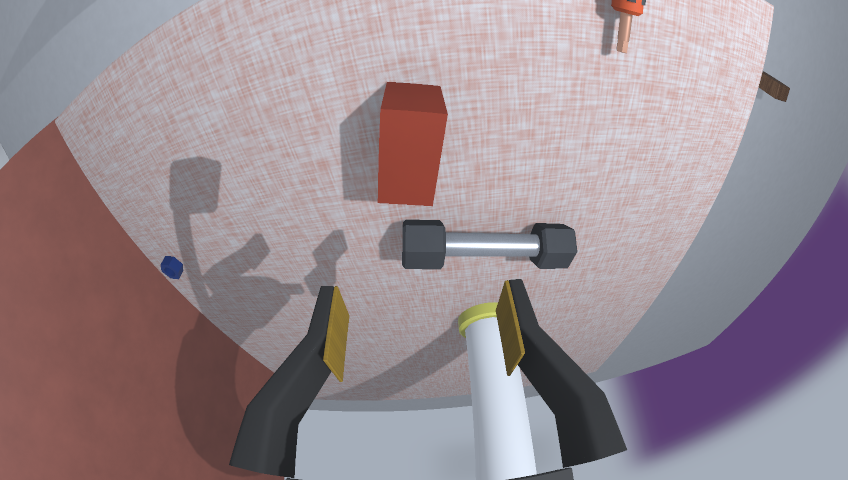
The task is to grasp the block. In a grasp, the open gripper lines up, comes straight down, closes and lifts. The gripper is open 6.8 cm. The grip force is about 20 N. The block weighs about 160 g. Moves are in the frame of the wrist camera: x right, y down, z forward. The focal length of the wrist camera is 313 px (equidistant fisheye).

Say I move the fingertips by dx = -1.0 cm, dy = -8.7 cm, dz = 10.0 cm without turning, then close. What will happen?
It's held firmly, and lifts cleanly.

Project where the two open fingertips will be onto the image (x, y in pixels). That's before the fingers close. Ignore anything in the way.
(365, 161) and (454, 158)
